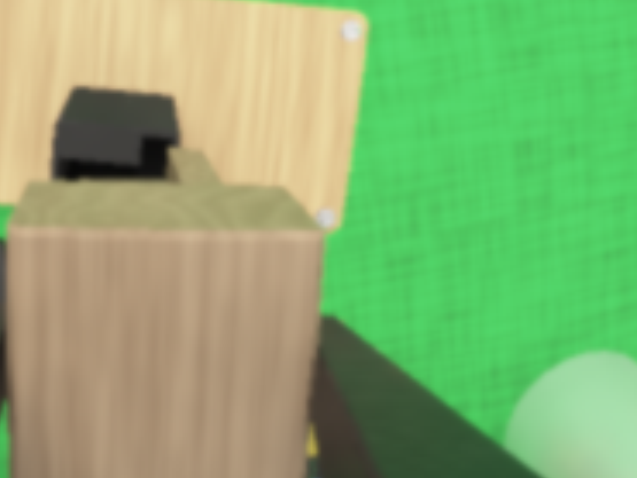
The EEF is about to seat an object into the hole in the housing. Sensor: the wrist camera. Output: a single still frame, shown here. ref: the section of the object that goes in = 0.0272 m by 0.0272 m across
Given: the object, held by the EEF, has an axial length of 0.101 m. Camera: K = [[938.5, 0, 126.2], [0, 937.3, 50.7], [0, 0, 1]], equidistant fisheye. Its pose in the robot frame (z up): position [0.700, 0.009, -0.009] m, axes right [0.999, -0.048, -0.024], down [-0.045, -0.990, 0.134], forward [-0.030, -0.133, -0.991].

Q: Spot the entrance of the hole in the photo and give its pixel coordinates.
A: (112, 187)

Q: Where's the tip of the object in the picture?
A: (139, 206)

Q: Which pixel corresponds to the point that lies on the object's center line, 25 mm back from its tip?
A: (143, 233)

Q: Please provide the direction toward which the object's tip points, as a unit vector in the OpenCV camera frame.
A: [-0.01, -0.05, 1.00]

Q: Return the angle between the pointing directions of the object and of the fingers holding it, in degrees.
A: 6

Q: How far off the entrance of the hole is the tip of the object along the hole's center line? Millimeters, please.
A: Hard to tell at this size: about 14 to 38 mm. A closer look would help.

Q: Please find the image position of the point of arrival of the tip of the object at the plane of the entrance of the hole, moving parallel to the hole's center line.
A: (140, 184)

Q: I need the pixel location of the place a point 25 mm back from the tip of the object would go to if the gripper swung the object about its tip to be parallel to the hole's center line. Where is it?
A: (138, 243)

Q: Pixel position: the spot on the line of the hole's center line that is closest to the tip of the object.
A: (109, 208)

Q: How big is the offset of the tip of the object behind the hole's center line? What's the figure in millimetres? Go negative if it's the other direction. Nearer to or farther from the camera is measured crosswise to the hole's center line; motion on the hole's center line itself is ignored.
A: -1.2

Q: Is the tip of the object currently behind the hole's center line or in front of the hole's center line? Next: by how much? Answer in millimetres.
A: 1.2 mm in front

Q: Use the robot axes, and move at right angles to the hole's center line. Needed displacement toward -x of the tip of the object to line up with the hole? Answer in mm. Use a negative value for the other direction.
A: 6.9

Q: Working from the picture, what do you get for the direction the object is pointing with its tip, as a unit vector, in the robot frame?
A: [-0.04, -0.08, -1.00]

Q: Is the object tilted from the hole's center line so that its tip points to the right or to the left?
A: left

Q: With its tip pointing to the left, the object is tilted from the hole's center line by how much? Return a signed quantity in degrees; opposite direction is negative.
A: 2

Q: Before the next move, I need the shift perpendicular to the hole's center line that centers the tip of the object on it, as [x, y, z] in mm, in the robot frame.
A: [-6.9, -0.3, 0.0]

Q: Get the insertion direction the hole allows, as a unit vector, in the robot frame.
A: [0.00, 0.00, -1.00]

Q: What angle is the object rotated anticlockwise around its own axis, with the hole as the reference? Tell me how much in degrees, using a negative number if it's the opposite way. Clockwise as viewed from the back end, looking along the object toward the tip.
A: 4

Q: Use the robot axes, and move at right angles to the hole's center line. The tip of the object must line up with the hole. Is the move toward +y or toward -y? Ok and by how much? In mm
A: 0.3 mm -y

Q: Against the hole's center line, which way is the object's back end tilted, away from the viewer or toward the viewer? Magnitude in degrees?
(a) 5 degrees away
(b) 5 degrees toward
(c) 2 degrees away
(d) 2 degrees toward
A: b

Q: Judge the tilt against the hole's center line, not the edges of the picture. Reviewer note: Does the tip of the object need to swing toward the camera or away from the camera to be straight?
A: The tip needs to swing 5° toward the camera.
